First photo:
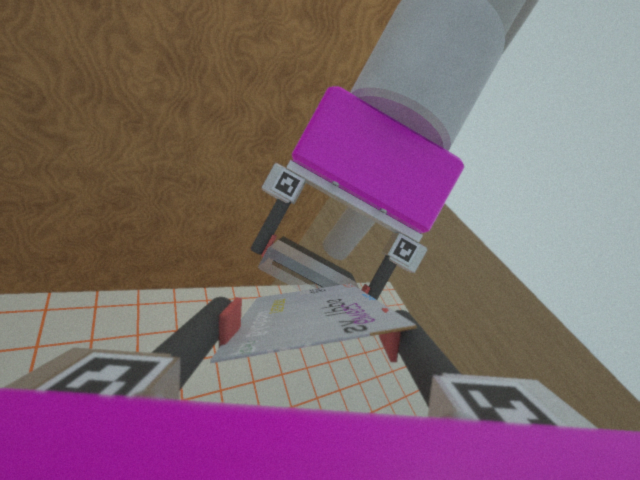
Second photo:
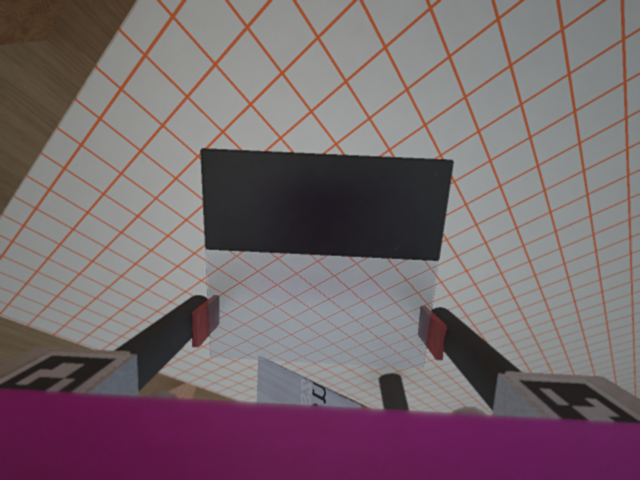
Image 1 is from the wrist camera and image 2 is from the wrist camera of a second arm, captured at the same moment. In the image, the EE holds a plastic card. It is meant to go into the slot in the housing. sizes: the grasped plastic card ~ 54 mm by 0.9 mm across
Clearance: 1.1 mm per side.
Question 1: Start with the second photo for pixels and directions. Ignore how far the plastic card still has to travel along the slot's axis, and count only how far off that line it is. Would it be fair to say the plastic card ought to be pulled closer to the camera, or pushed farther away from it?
pulled

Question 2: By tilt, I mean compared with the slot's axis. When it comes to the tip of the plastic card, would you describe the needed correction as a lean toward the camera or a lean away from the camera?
Toward

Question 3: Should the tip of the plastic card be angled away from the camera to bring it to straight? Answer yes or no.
no

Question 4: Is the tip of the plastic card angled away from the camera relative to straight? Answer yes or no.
yes

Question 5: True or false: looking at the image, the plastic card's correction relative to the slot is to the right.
True
